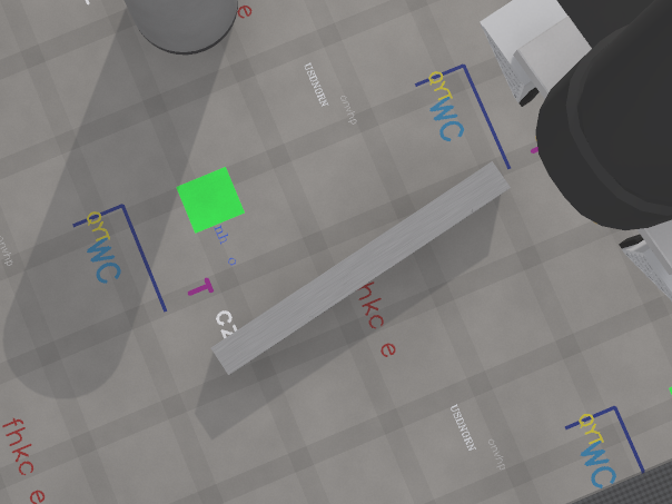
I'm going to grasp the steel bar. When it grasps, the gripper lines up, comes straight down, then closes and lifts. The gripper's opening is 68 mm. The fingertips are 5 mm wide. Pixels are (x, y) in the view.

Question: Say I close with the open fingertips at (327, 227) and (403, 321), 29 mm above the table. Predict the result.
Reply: The fingers miss it, and close on air.
